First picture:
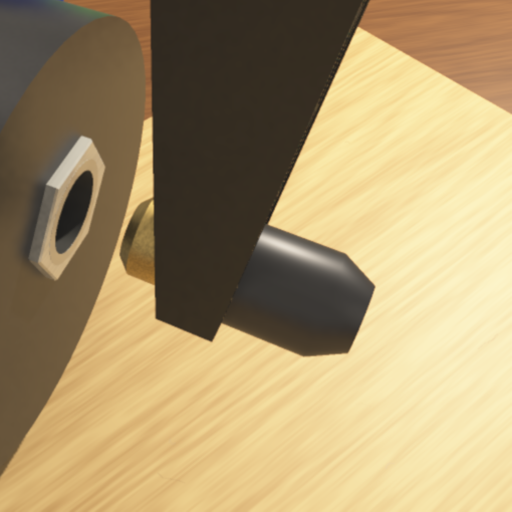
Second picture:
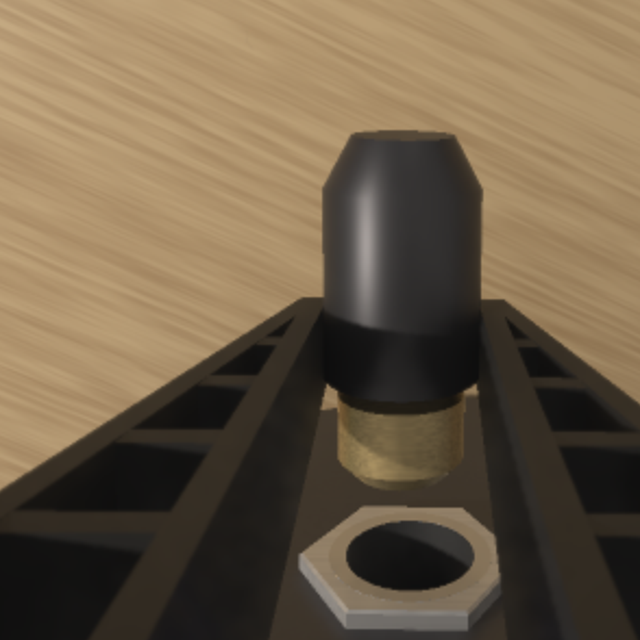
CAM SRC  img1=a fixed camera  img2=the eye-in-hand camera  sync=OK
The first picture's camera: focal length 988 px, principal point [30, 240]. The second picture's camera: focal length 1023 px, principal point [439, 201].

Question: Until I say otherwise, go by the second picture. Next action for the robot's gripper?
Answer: Tilt the held piece's back end 3 deg nearer to the camera, pivoting on its leading end. Move the held piece 1.4 mm to the right and 0.9 mm nearer to the camera. Then slide it straight in.
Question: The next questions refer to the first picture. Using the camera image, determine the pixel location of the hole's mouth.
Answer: [74, 212]
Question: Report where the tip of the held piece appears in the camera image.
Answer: [132, 230]
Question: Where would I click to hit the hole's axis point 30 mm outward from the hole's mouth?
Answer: [215, 262]
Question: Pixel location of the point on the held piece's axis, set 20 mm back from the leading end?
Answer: [226, 266]
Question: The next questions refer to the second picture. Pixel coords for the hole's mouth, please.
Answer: [410, 554]
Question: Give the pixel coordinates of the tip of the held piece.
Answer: [400, 471]
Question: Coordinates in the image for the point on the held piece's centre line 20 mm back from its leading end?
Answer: [401, 331]
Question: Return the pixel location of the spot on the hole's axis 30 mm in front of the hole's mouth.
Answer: [412, 351]
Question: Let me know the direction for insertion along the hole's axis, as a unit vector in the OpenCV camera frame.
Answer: [-0.02, 0.98, 0.21]
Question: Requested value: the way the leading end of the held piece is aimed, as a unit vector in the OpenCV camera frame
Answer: [-0.01, 0.99, 0.16]
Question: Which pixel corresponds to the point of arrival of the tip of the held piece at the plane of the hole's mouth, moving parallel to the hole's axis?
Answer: [399, 550]
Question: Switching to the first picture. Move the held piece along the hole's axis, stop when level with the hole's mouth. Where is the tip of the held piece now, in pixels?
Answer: [77, 210]
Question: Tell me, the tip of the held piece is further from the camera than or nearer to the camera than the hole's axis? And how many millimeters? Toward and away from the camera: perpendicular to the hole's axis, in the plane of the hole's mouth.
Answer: 1.6 mm further
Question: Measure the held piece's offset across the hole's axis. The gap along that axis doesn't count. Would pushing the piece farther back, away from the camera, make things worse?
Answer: Yes
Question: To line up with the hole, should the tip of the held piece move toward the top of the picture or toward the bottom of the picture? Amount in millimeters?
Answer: 0.5 mm down
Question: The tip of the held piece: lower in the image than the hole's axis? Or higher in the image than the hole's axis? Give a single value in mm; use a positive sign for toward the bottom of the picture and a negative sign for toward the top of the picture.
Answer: -0.5
